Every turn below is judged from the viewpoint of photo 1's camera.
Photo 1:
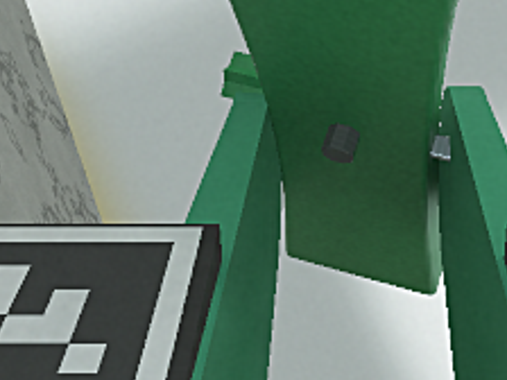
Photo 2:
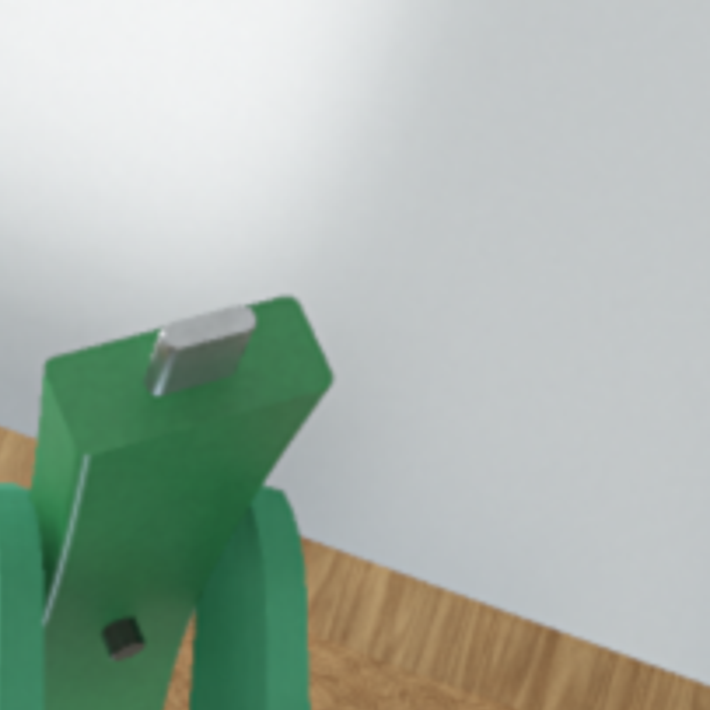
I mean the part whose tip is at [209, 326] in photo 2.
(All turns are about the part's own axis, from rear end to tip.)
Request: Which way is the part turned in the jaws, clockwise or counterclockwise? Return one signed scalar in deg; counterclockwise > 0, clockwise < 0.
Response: -16
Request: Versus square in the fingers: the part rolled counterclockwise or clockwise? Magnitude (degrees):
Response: Clockwise, 16°
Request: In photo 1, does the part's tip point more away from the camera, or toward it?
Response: Away
